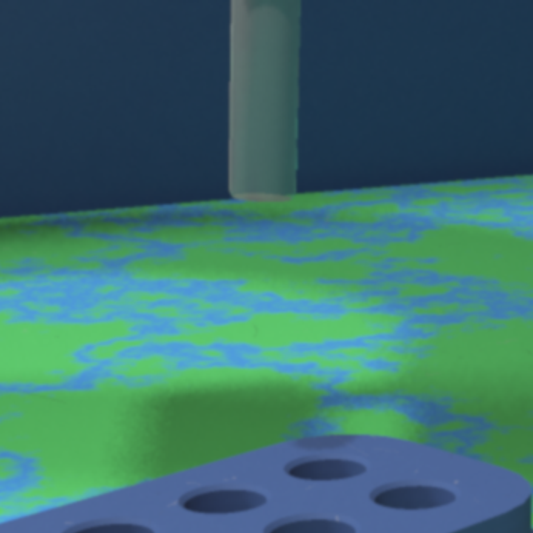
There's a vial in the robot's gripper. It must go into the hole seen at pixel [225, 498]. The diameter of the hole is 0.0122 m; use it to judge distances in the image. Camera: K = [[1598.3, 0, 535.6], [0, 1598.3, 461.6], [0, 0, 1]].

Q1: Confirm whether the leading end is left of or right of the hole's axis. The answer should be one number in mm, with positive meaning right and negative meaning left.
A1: 8.1
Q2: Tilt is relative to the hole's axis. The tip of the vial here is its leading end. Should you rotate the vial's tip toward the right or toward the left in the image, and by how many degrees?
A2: Toward the right, 4°
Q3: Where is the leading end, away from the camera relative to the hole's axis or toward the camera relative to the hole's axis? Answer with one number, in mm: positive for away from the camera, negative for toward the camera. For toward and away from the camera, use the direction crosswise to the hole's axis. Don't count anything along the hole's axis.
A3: 1.9
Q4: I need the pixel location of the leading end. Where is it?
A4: [262, 197]
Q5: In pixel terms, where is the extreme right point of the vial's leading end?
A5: [291, 198]
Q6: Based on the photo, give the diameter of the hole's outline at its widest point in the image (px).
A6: 84 px
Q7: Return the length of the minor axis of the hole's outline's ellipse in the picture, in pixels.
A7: 27 px
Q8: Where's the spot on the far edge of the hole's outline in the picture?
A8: [224, 485]
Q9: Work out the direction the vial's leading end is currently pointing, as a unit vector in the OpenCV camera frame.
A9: [-0.07, 0.96, 0.29]
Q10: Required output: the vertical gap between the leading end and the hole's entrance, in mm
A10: 43.9 mm
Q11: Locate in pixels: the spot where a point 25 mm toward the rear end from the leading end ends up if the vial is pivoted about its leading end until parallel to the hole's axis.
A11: [251, 14]
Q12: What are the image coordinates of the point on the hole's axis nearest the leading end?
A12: [204, 201]
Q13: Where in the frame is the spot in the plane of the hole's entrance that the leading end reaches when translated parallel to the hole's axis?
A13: [279, 490]
